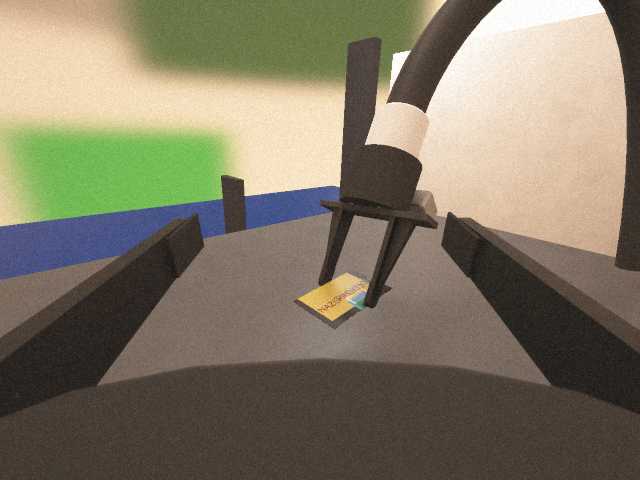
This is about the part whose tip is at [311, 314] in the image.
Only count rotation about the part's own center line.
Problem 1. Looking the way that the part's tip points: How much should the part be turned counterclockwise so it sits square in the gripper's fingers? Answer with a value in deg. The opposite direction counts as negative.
-5
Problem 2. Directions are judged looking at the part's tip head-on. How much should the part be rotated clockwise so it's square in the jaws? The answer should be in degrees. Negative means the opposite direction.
-5
